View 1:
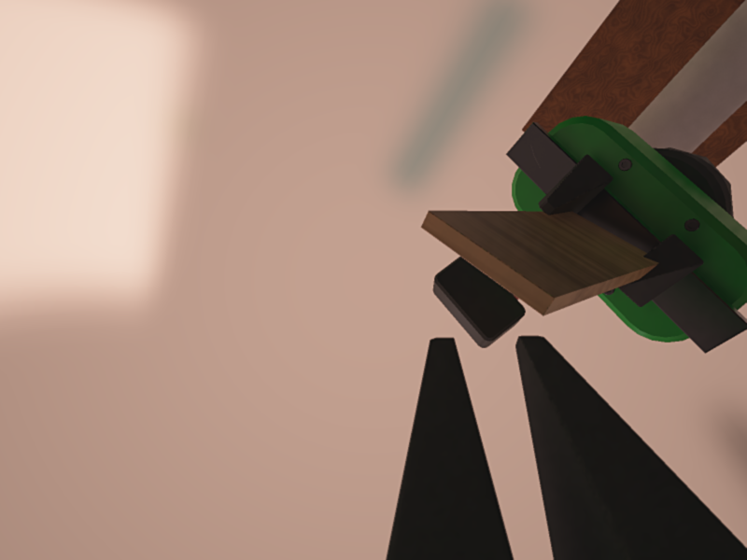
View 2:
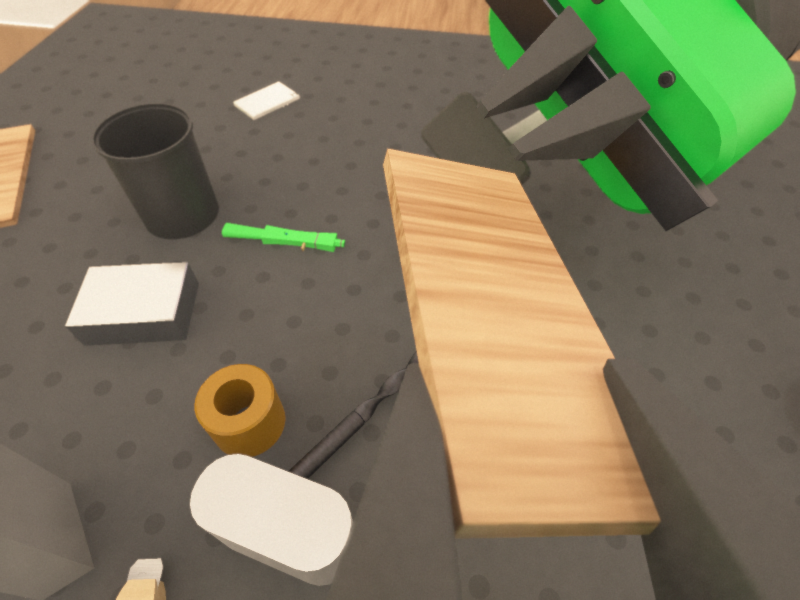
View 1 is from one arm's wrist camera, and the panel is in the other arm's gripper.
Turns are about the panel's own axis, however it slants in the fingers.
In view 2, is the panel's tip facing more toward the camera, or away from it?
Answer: away
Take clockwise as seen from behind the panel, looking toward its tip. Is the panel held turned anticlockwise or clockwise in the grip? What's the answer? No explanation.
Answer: clockwise
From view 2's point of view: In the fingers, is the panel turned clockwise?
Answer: yes
